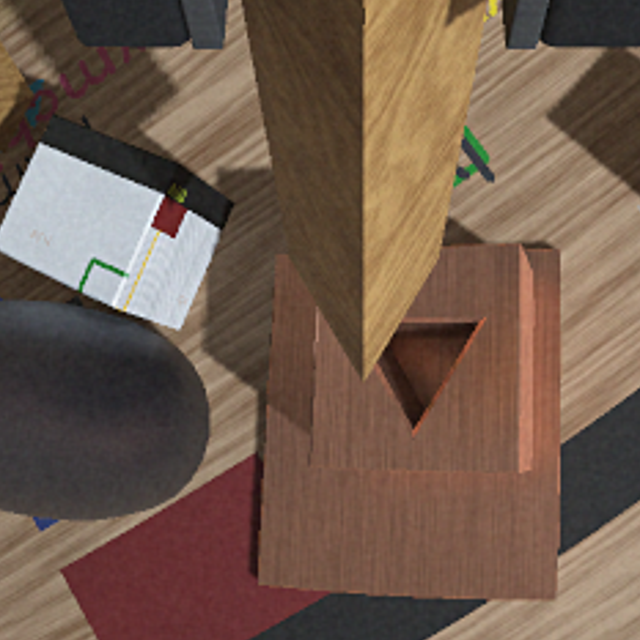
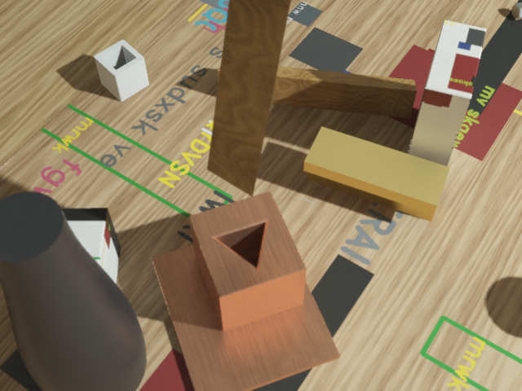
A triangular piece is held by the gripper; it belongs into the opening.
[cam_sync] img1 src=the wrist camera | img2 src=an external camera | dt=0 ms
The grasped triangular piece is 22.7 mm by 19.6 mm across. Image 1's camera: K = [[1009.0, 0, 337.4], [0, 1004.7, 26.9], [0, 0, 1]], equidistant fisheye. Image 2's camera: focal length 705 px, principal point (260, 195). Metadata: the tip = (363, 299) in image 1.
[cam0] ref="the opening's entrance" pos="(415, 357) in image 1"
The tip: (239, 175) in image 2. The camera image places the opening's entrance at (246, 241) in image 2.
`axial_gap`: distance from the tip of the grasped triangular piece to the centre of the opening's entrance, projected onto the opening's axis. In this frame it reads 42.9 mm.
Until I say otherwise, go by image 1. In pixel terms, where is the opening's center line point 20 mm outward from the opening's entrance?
(393, 346)
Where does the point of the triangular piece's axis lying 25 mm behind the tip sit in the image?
(364, 240)
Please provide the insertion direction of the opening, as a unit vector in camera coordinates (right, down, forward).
[0.25, 0.40, 0.88]
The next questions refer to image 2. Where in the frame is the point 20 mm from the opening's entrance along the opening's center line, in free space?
(244, 216)
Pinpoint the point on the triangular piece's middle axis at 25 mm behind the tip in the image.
(248, 125)
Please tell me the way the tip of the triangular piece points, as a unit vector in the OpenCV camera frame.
[-0.15, 0.73, 0.66]
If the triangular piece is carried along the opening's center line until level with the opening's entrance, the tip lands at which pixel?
(242, 232)
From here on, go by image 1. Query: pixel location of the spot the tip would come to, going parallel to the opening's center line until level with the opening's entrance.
(416, 332)
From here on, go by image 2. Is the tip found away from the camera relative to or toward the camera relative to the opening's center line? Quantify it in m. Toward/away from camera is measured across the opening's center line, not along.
Away, 0.0047 m
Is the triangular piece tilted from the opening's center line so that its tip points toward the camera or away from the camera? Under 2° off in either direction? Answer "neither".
Toward
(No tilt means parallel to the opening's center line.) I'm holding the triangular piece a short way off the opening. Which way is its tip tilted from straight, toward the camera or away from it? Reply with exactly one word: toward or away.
toward
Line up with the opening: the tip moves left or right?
Right
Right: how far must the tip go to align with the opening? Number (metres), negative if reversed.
0.0014
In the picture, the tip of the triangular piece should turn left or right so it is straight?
right
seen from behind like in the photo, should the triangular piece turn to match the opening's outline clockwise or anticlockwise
clockwise
